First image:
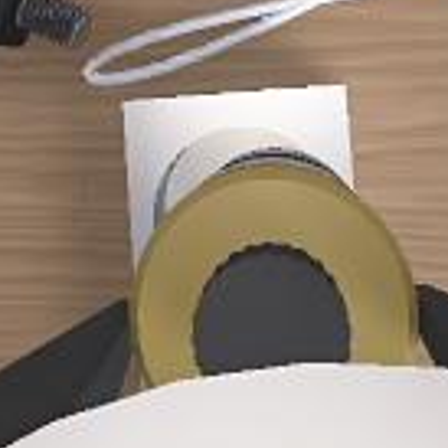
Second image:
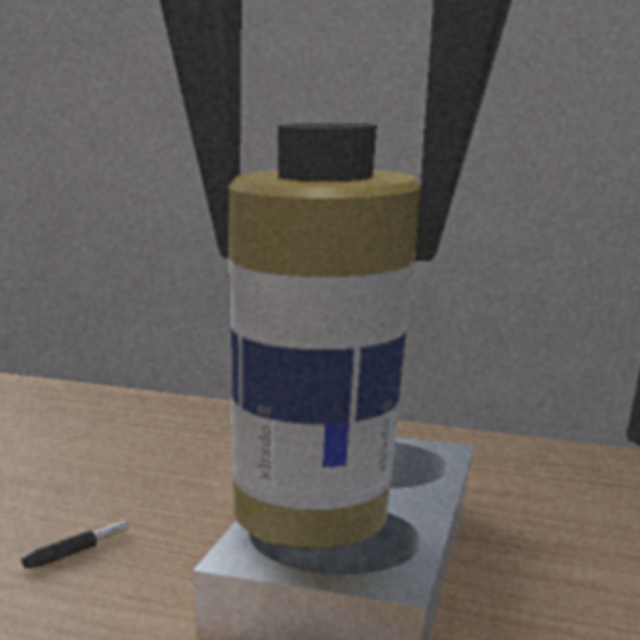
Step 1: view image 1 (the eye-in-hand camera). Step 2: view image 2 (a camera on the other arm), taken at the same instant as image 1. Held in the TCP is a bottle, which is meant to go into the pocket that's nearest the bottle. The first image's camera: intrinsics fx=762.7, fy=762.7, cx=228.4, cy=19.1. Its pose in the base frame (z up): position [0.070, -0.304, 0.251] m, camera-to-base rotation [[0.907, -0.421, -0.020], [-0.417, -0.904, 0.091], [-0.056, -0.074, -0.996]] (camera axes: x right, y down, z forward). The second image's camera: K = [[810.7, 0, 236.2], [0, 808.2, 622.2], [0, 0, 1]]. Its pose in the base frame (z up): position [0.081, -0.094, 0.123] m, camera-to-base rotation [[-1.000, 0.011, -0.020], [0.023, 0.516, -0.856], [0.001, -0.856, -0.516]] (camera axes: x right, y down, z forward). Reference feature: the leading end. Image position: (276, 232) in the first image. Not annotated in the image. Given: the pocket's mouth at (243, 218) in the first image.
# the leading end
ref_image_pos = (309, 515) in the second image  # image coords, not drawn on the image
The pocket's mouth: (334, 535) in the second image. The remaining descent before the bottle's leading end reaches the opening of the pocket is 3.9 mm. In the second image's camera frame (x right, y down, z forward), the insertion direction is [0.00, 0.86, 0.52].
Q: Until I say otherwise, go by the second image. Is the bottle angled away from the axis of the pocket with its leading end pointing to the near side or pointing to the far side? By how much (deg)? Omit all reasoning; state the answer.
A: Far side, 3.3°
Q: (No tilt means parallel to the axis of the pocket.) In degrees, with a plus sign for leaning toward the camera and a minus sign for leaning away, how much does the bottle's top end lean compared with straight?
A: +3.3°
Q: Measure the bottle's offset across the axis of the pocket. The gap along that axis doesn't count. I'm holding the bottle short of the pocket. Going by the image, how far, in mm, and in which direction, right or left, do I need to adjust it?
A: 8.8 mm, right
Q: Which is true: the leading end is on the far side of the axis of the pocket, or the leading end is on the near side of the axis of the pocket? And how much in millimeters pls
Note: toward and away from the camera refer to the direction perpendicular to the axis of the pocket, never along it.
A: Far side, 6.2 mm
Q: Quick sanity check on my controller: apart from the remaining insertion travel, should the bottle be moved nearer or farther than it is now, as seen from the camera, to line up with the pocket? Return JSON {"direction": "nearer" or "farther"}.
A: {"direction": "nearer"}
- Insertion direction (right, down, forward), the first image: [0.06, 0.07, 1.00]
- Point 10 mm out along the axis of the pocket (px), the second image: (336, 507)
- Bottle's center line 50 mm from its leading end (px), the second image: (316, 368)
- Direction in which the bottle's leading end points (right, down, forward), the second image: [0.01, 0.83, 0.56]
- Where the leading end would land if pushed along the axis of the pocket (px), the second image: (308, 526)
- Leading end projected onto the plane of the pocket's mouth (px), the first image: (276, 229)
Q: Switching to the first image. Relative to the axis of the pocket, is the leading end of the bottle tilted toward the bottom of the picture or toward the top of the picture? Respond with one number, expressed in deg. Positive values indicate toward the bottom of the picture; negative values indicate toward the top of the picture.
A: 3.2
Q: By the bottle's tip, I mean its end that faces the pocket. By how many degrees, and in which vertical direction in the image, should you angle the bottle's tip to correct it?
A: 3.2° up
